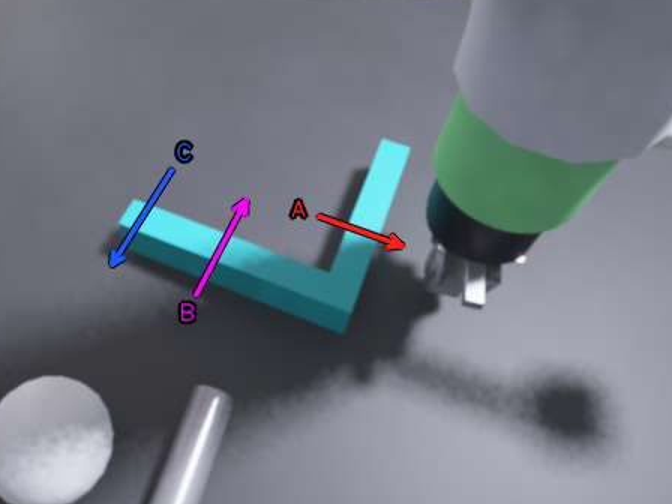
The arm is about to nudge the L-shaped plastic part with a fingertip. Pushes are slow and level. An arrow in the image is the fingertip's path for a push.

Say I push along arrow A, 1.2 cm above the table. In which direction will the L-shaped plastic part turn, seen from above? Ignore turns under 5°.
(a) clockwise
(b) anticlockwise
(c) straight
a
